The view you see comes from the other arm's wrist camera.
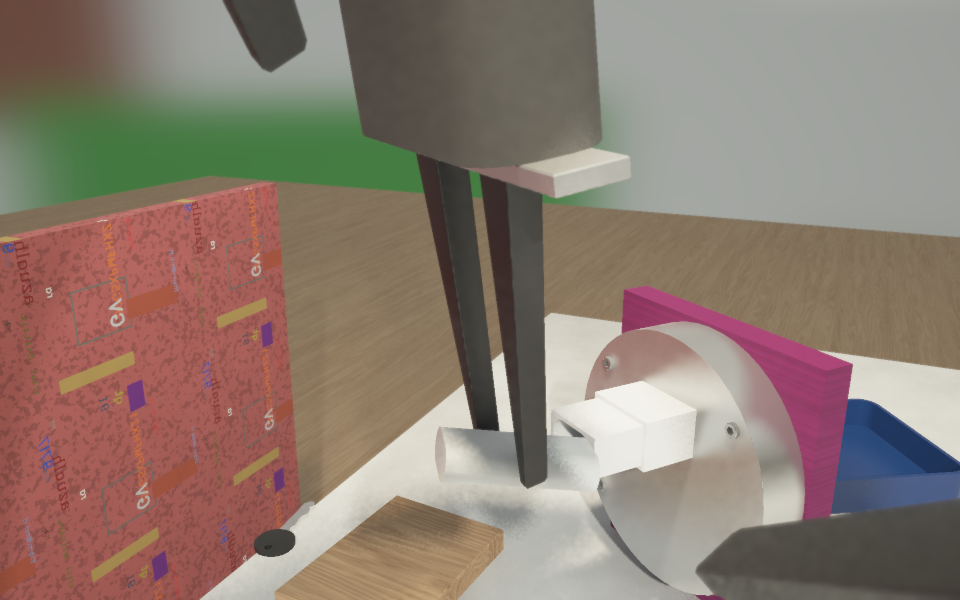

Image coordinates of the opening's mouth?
(571, 443)
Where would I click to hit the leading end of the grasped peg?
(588, 464)
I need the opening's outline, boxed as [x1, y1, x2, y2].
[553, 419, 591, 467]
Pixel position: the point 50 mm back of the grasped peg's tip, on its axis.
(459, 455)
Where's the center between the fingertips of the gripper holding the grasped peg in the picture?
(510, 461)
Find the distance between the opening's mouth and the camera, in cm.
33.0 cm
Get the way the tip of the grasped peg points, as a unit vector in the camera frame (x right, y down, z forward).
[0.97, 0.11, 0.20]
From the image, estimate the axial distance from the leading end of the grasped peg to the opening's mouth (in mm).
6.5 mm
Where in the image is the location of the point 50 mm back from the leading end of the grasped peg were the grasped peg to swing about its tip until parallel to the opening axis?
(471, 497)
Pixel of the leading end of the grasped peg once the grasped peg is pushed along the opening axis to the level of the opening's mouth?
(602, 460)
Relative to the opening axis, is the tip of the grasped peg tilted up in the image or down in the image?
down
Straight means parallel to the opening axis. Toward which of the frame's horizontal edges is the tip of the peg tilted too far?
Toward the bottom edge
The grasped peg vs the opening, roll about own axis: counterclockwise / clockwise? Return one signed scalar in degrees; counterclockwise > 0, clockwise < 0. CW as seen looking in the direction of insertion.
-1
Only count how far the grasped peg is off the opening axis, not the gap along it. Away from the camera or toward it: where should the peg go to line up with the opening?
Away from it
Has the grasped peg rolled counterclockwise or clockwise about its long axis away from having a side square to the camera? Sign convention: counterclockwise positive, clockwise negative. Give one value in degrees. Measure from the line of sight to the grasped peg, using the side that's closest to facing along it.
-27
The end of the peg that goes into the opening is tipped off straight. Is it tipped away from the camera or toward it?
toward
